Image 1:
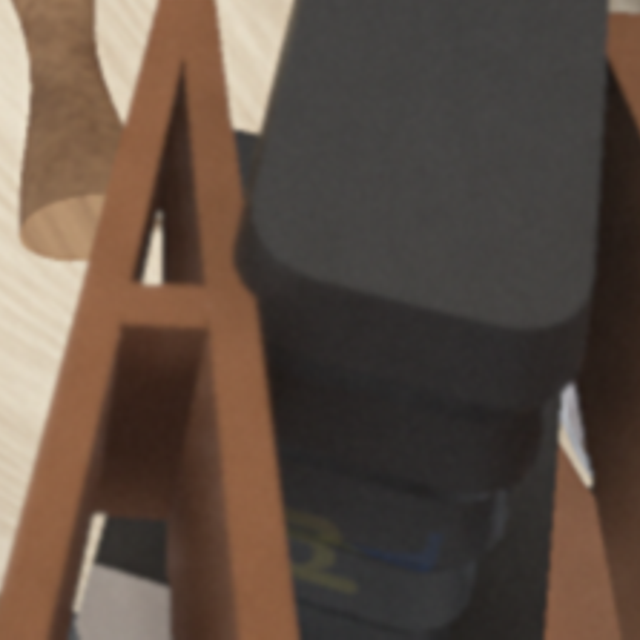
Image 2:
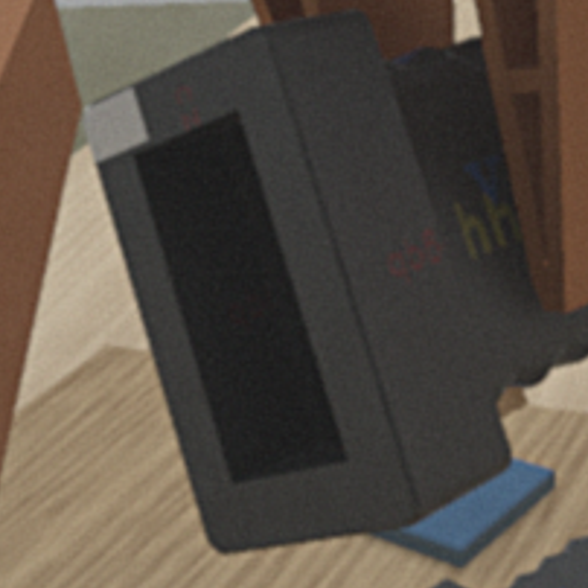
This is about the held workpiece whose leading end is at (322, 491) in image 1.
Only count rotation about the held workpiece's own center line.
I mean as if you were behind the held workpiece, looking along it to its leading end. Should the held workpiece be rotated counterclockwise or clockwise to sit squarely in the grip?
Counterclockwise

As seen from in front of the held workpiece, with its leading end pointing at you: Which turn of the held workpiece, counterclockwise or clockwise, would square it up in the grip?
Clockwise

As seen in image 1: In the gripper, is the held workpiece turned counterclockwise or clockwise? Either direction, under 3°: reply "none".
Clockwise
